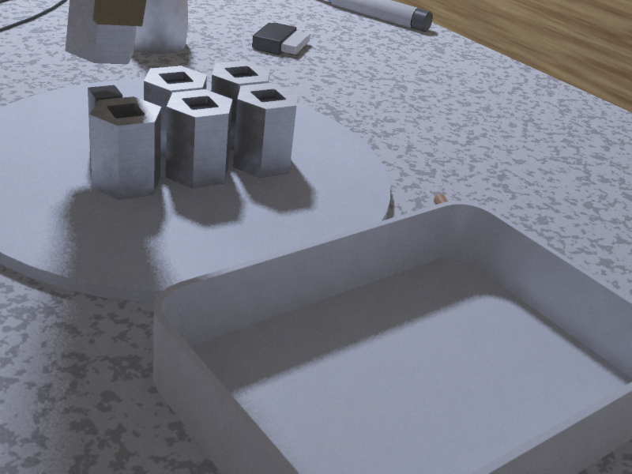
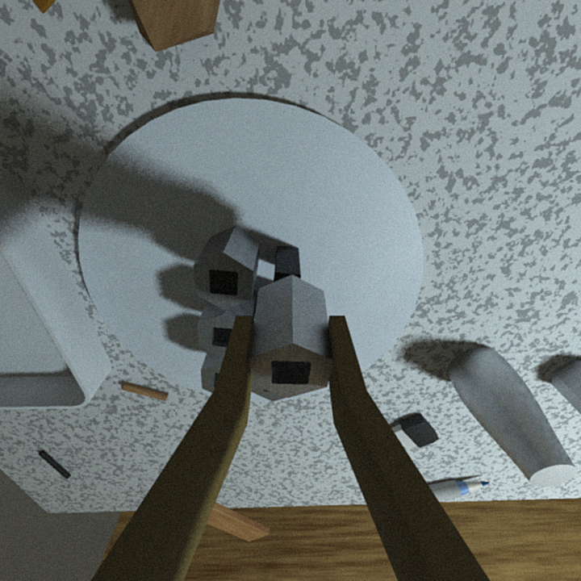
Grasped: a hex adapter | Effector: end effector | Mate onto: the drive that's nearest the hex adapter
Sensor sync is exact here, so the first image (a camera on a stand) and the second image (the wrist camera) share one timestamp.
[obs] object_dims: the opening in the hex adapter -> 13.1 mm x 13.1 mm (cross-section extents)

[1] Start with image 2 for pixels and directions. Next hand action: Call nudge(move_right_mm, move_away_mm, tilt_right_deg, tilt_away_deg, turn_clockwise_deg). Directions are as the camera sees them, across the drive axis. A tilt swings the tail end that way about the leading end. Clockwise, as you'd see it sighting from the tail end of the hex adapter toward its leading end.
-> nudge(-1.8, 1.2, 0, -8, 4)
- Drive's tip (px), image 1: (105, 91)
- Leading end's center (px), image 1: (99, 53)
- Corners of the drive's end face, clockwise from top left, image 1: (87, 87), (114, 84), (123, 95), (95, 98)
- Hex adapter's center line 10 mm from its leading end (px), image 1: (102, 30)
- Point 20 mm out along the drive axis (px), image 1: (104, 48)
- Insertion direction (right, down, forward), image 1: [-0.11, 0.84, 0.53]
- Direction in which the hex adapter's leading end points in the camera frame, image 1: [-0.23, 0.86, 0.46]
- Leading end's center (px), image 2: (290, 303)
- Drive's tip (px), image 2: (286, 284)
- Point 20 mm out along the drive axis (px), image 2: (286, 308)
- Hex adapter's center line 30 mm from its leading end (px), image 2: (290, 360)
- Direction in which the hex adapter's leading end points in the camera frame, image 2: [0.00, -0.64, 0.77]
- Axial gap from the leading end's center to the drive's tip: 18 mm
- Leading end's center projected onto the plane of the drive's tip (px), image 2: (290, 282)
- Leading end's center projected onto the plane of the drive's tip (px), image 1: (101, 90)

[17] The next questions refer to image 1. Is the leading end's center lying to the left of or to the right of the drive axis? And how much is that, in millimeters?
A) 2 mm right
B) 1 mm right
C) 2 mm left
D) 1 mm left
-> C
